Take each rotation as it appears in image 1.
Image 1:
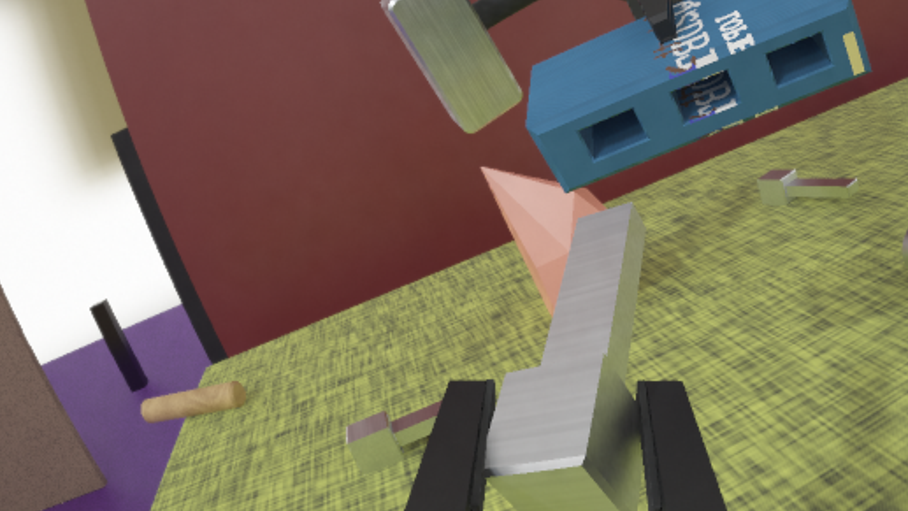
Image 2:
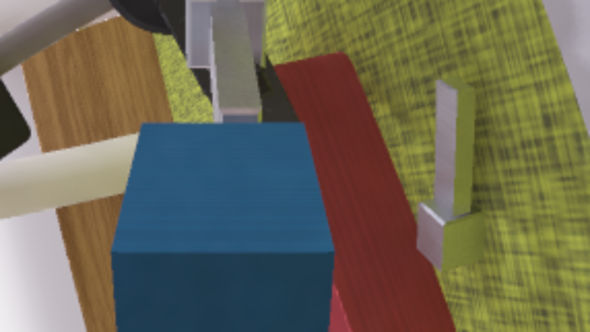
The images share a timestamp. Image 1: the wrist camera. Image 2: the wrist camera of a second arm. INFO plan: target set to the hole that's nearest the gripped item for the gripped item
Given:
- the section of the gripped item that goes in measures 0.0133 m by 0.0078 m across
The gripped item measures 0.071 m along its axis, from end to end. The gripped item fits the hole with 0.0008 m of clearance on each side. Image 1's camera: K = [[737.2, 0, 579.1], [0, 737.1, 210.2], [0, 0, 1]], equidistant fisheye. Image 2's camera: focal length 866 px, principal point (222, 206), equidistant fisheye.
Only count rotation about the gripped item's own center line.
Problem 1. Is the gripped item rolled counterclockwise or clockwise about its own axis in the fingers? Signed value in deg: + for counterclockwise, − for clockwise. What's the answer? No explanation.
27.2
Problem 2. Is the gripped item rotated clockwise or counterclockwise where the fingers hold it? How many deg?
Counterclockwise, 27.2°
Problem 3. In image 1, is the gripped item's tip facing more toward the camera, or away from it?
Away
